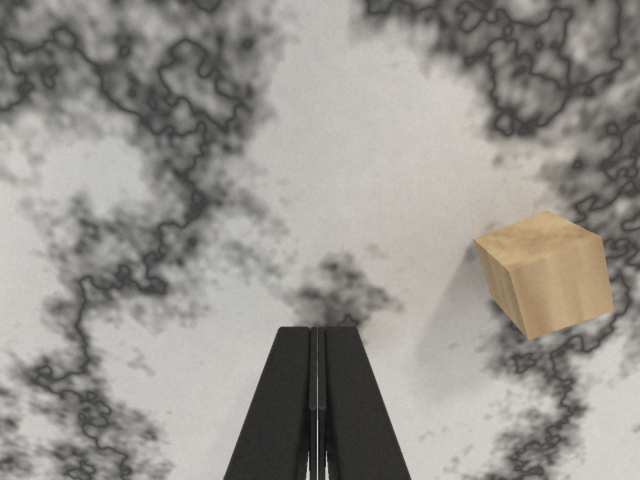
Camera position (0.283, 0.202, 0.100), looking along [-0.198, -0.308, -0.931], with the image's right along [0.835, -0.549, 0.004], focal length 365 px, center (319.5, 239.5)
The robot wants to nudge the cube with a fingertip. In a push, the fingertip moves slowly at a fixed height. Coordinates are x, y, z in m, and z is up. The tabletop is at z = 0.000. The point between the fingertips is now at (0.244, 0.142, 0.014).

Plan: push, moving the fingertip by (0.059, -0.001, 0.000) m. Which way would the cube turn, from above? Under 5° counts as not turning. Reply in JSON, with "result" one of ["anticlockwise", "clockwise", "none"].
{"result": "clockwise"}

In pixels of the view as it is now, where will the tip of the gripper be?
(510, 262)

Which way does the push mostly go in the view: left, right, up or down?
right
